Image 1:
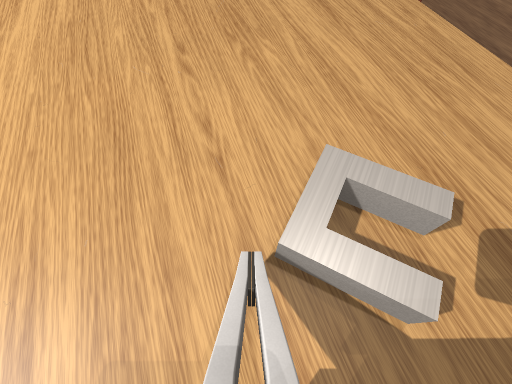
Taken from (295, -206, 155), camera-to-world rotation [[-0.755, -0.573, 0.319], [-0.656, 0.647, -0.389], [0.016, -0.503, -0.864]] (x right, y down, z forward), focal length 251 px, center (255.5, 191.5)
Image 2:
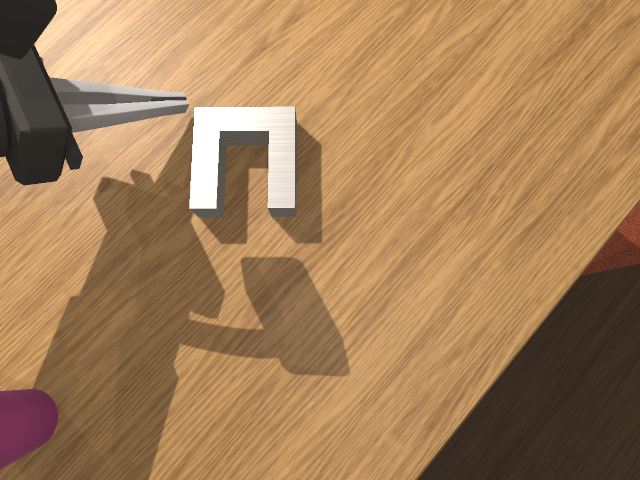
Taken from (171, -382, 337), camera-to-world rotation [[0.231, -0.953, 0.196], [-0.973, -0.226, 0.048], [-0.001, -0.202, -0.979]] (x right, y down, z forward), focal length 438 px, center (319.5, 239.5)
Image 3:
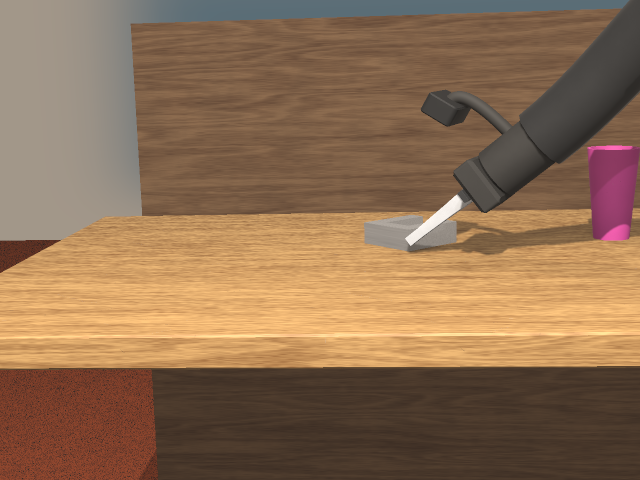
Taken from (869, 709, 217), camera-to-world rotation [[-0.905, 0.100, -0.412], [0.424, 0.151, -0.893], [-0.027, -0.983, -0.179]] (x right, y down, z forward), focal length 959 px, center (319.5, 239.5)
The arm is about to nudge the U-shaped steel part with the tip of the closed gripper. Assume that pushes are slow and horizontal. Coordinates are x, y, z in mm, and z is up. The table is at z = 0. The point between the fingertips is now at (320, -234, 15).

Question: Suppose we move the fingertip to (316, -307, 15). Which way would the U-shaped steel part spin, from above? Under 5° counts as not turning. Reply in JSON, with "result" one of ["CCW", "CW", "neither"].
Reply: {"result": "CW"}
